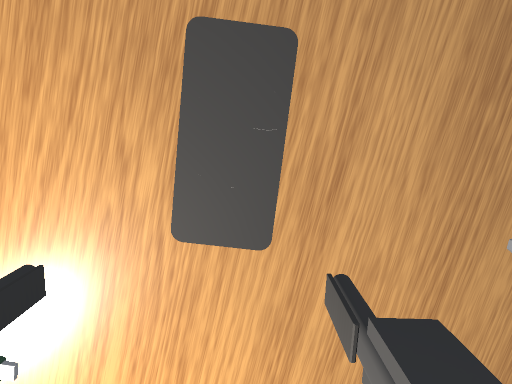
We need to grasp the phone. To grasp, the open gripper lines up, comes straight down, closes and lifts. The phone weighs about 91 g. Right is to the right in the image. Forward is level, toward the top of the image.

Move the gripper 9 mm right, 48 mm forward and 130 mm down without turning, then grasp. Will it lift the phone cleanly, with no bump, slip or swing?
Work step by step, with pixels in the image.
Open fingertips: [165, 137] and [300, 142]
Their height above the table: 6 mm
Way in: clear.
The fingers overlap it by 3 mm from their tips.
Width at the pads: 76 mm
Once gripped, the pads press on it about 5° from head-on.
Weight: about 91 g
Center of mass: [231, 140], 1 mm horizontally from the middle of where it's gripped
The pads can hold that.
Answer: Yes

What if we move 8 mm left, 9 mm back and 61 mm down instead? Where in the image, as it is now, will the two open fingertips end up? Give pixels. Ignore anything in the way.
[104, 245] and [284, 251]
